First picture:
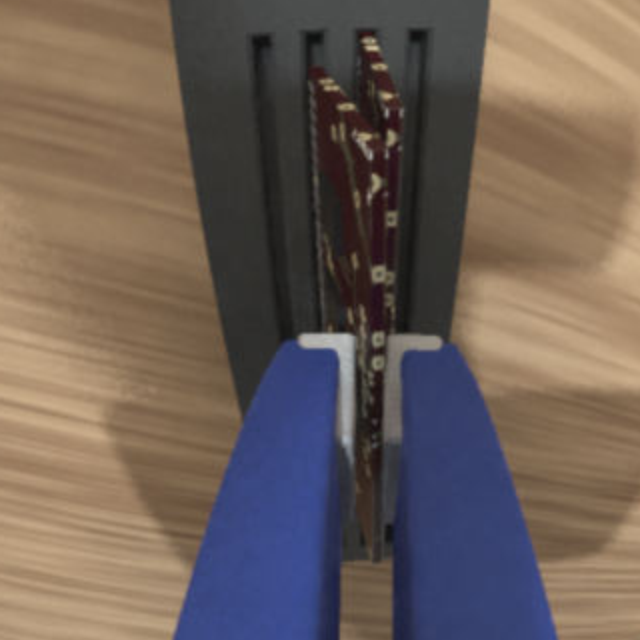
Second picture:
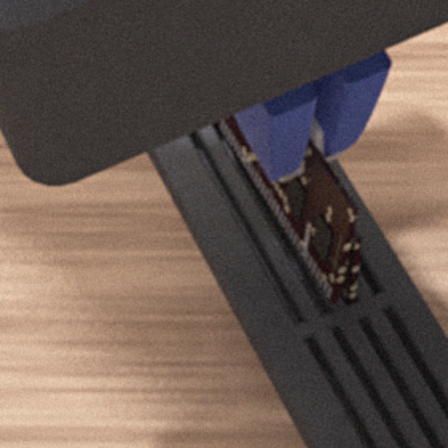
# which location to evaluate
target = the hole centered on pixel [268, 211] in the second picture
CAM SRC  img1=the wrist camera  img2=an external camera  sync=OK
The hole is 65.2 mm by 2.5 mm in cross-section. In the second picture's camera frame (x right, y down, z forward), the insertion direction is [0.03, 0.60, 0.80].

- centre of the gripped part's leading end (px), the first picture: (323, 272)
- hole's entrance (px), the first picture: (321, 237)
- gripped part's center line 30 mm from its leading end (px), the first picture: (372, 404)
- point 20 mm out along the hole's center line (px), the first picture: (328, 321)
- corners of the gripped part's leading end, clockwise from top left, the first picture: (308, 75), (320, 74), (337, 413), (328, 415)
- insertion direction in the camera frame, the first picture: [-0.12, -0.73, 0.67]
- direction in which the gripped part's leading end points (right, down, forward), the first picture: [-0.27, -0.66, 0.71]
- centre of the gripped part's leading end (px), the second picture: (275, 210)
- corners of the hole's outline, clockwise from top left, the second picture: (210, 121), (219, 117), (331, 309), (321, 313)
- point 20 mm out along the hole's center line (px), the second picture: (270, 162)
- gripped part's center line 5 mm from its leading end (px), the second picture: (277, 195)
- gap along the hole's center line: 4.8 mm
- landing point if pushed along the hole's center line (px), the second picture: (274, 221)
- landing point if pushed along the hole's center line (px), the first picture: (322, 254)
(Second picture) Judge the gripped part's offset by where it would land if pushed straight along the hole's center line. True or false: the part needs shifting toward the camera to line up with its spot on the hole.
False
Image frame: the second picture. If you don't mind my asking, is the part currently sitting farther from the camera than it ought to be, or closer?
closer
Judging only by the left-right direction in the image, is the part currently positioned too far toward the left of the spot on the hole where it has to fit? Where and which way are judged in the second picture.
No
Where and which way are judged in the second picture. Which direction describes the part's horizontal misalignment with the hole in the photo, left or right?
Right
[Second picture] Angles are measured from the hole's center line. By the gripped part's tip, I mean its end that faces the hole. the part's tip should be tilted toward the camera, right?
no
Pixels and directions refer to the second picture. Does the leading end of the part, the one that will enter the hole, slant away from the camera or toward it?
toward
